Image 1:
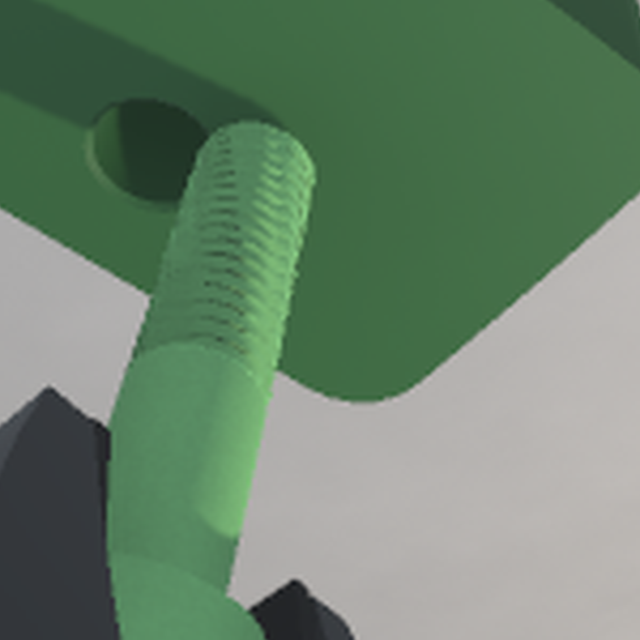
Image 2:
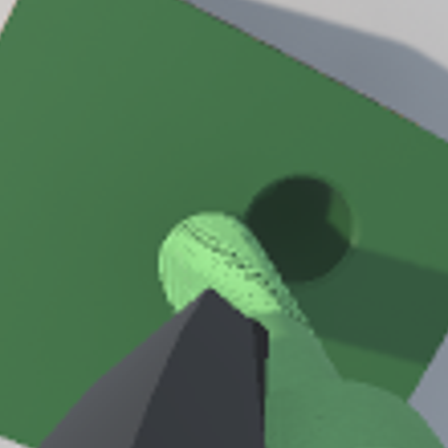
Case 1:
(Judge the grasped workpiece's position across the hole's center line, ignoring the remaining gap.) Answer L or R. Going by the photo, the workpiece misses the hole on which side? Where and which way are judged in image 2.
L
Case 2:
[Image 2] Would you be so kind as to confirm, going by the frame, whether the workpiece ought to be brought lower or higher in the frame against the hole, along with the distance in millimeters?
Higher, 3 mm
